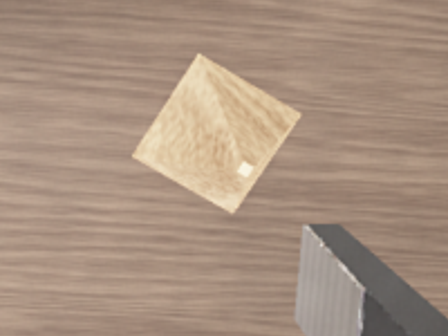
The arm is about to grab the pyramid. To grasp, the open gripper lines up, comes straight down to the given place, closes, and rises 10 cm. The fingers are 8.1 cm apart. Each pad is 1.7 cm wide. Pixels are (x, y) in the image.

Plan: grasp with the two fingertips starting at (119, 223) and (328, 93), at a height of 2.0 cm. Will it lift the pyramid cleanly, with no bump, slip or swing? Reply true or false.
false
